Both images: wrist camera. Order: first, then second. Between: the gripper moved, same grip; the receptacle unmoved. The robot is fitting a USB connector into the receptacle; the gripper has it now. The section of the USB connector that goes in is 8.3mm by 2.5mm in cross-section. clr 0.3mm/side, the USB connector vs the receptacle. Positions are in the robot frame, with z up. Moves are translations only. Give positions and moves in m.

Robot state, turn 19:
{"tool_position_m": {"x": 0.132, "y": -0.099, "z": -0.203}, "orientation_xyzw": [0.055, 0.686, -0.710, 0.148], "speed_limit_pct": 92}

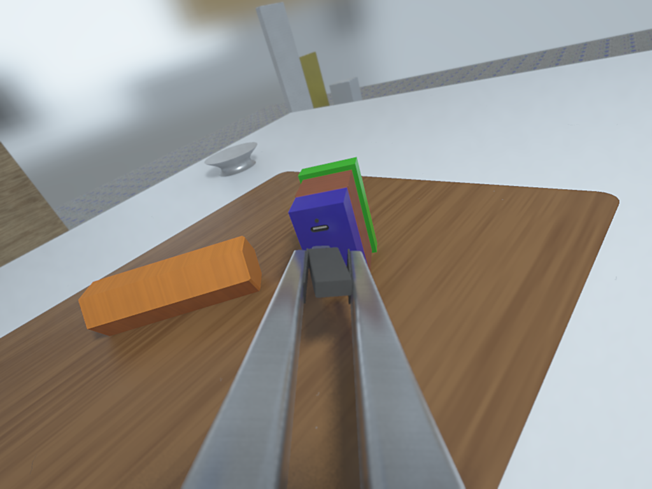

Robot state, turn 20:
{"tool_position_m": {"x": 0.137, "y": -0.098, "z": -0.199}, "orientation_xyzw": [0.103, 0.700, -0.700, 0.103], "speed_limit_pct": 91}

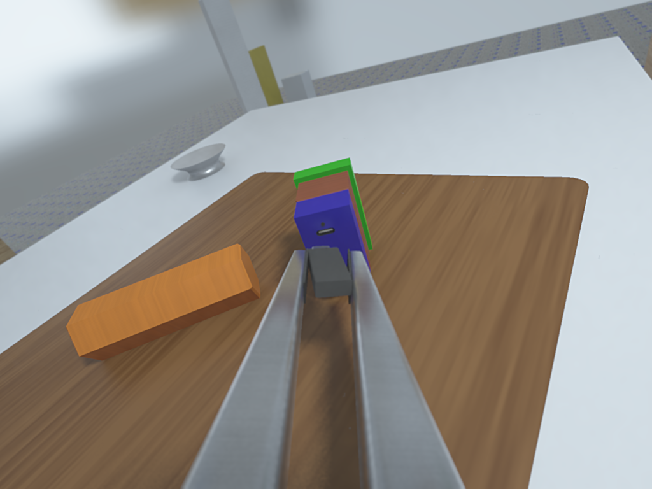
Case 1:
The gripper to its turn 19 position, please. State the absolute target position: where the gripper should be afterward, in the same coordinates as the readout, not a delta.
{"x": 0.132, "y": -0.099, "z": -0.203}
